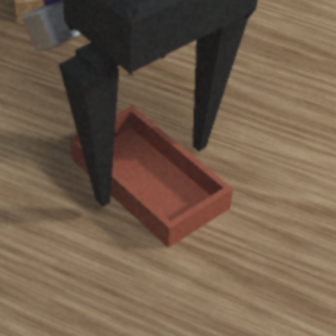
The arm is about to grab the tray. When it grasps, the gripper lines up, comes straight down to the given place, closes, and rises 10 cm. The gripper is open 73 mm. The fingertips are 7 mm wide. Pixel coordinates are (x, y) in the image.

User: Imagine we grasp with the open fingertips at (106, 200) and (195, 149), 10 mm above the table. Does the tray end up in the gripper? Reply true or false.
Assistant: true
